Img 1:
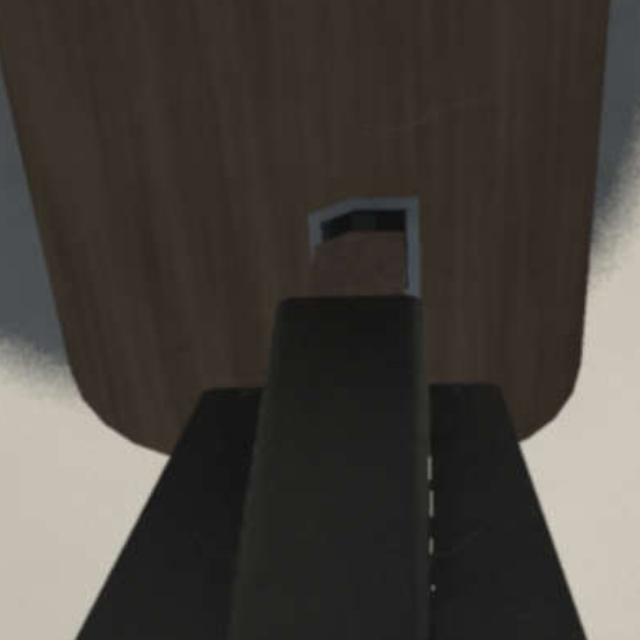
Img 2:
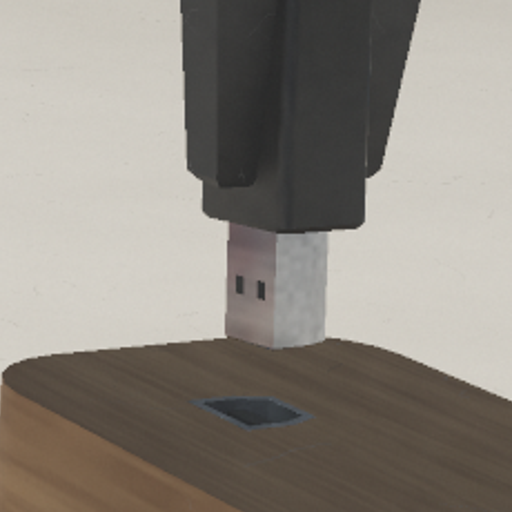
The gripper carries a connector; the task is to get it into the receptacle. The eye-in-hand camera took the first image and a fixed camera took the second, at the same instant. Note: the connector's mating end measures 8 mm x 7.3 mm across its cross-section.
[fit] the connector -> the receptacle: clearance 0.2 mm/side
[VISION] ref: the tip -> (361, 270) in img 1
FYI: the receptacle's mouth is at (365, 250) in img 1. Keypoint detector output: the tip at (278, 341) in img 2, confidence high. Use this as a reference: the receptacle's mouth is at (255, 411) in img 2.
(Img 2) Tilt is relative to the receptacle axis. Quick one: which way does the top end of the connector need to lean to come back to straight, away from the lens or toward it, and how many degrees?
Toward the lens, 4°
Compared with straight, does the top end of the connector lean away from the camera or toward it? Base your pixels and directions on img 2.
away
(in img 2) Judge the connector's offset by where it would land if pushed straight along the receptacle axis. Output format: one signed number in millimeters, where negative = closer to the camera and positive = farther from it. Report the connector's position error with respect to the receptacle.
-2.3
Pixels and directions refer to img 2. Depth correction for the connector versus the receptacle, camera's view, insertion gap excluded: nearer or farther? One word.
farther
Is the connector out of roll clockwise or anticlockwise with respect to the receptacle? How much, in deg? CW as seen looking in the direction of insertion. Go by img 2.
0 degrees
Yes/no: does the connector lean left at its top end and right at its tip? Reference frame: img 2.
yes
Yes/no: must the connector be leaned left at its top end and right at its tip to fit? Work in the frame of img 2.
no
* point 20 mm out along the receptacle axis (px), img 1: (354, 385)
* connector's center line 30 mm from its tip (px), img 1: (344, 567)
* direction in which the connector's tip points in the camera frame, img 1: [0.00, -0.60, 0.80]
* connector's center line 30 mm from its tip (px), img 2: (288, 40)
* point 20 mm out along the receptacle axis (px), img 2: (273, 218)
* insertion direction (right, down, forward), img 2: [-0.07, 0.97, 0.23]
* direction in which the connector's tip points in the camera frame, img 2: [-0.02, 0.99, 0.15]
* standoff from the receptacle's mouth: 8.1 mm
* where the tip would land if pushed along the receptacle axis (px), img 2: (270, 419)
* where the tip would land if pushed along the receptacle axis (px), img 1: (365, 223)
